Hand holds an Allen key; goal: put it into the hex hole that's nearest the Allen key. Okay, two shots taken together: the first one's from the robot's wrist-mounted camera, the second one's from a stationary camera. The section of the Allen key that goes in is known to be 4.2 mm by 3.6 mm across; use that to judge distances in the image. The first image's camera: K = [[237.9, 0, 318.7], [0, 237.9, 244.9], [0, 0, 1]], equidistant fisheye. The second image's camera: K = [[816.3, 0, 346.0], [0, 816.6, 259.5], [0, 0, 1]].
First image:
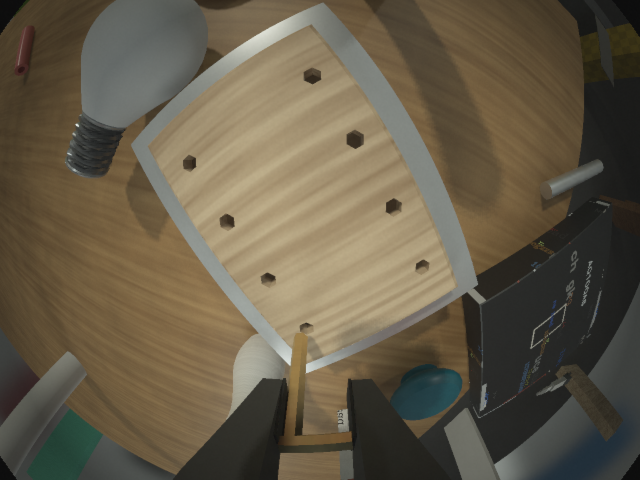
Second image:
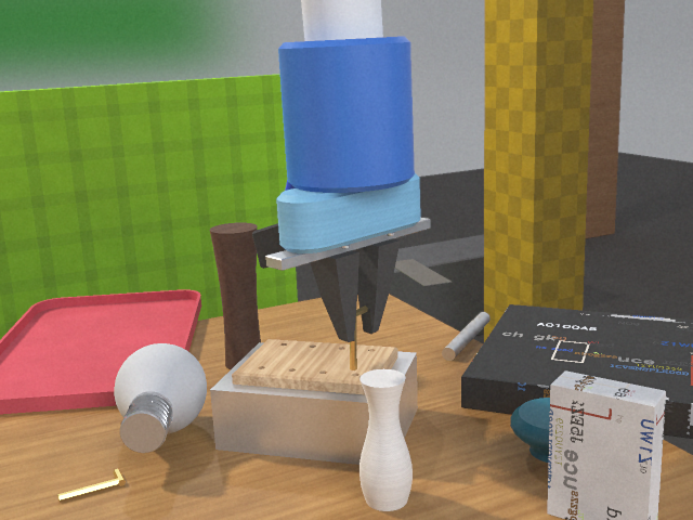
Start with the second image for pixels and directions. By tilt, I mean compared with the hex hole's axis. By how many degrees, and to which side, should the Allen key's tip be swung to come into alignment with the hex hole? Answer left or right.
2 degrees, right
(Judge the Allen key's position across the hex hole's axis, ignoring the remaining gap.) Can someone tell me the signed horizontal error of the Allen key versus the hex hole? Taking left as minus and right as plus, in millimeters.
-1 mm
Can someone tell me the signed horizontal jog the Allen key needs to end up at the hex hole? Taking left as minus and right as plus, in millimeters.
+1 mm
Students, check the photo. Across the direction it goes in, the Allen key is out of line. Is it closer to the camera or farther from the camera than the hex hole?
Closer
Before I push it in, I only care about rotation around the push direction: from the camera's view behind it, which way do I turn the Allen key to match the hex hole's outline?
Counterclockwise
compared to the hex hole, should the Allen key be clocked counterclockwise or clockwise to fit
counterclockwise
